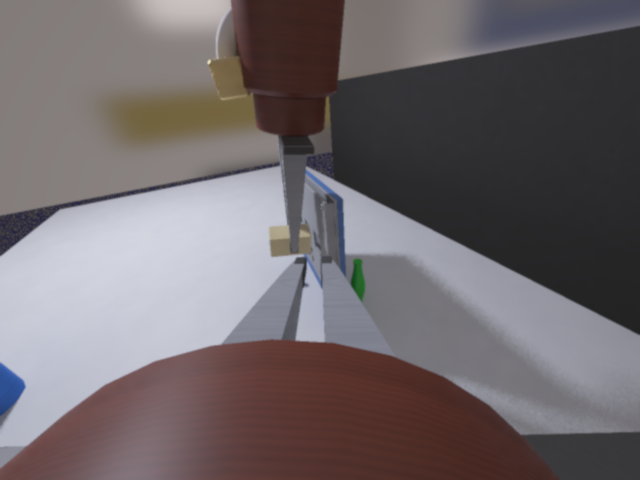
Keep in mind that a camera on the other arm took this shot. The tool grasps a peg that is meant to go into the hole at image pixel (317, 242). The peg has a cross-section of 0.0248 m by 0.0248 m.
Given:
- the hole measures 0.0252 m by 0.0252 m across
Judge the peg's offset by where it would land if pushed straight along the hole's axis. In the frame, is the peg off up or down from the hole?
up
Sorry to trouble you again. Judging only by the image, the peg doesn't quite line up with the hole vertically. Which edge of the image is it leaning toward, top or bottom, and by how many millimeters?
Top, 7 mm
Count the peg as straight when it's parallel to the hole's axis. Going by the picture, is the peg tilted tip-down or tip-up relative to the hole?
tip-down
